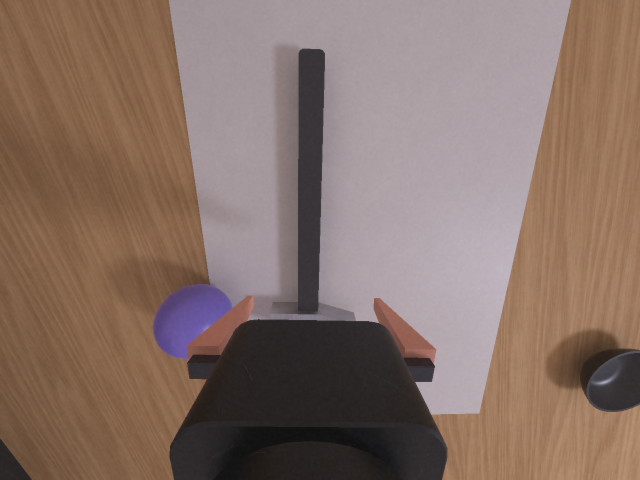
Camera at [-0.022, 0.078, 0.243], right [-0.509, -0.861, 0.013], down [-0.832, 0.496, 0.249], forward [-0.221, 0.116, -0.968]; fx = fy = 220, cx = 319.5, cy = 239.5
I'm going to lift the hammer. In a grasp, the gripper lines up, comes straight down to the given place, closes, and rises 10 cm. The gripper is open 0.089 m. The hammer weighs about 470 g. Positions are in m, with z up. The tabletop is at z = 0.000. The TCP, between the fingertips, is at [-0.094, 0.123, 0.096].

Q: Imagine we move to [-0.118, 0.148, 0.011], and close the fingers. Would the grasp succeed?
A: Yes

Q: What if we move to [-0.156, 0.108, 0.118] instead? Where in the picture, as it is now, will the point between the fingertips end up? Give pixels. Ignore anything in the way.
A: [378, 377]

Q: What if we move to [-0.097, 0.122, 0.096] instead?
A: [317, 304]
